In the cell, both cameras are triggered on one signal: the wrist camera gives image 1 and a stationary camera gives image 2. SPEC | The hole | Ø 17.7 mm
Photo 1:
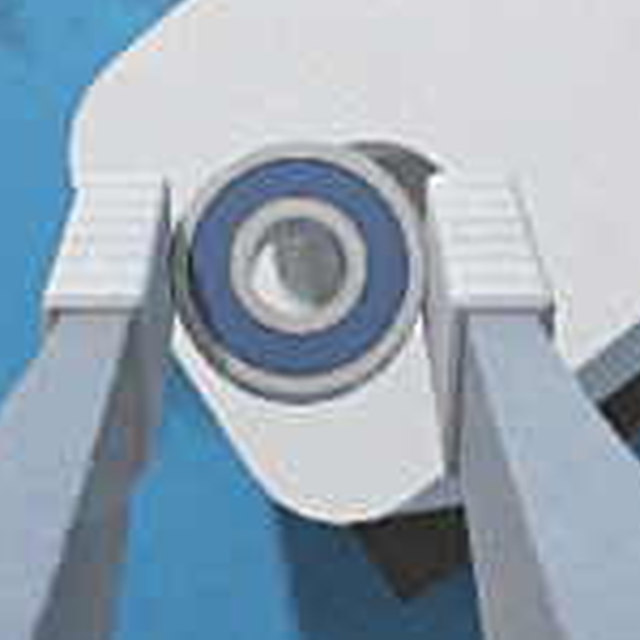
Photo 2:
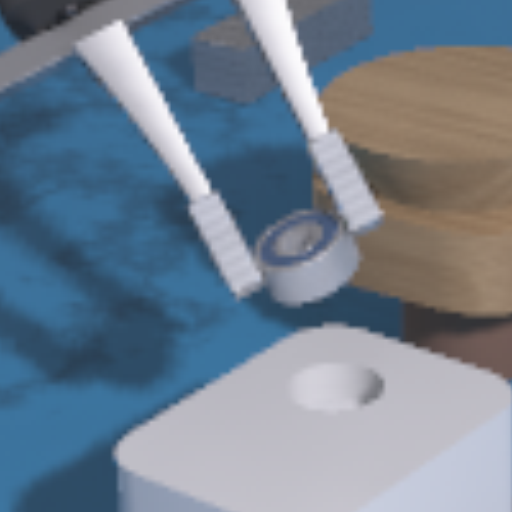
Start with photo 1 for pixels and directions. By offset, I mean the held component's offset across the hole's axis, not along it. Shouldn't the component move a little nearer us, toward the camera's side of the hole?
No
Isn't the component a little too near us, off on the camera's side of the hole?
Yes
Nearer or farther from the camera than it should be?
nearer
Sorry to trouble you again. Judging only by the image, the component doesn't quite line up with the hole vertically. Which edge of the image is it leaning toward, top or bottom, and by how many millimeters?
Bottom, 5 mm
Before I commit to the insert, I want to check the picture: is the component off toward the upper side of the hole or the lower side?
It's off toward the lower side in the picture.
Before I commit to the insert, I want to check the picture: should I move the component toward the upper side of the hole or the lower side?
Move it toward the upper side in the picture.
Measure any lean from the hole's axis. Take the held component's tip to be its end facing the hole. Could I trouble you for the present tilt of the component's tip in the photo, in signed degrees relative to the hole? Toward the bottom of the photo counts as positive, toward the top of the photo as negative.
+9°
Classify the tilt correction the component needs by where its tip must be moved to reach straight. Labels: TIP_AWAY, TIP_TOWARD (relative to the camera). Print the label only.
TIP_TOWARD
